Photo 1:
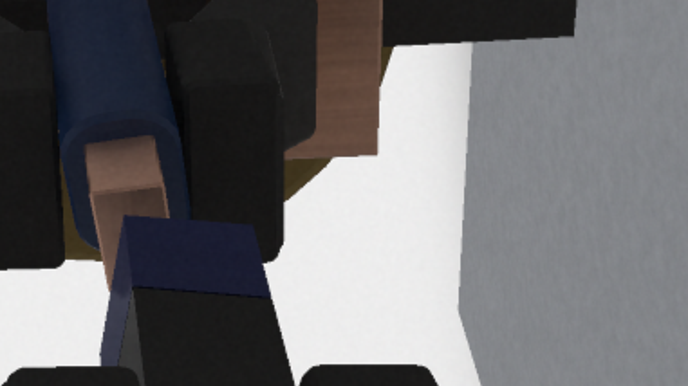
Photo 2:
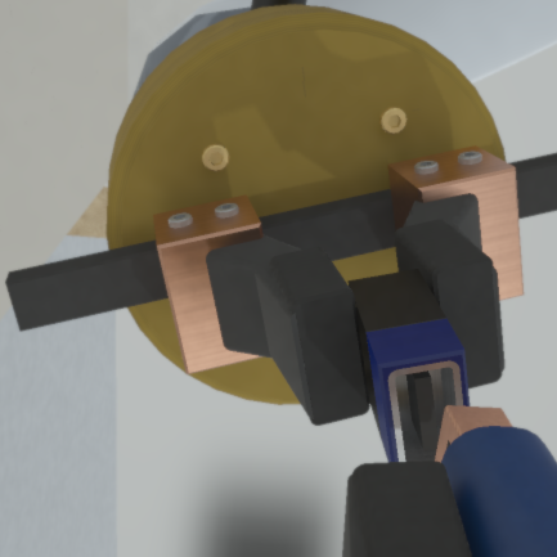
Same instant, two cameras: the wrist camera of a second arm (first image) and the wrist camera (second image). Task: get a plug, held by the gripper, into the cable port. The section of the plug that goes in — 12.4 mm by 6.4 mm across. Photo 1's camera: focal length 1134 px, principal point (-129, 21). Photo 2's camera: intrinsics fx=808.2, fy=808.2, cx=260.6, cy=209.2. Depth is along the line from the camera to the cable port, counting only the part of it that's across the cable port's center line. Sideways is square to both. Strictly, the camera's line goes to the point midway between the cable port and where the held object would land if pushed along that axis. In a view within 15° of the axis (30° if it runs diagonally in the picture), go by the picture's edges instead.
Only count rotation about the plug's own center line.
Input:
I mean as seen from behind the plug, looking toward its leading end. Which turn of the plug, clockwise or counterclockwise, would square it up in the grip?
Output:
Counterclockwise
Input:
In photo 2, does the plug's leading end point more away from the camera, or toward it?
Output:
Away
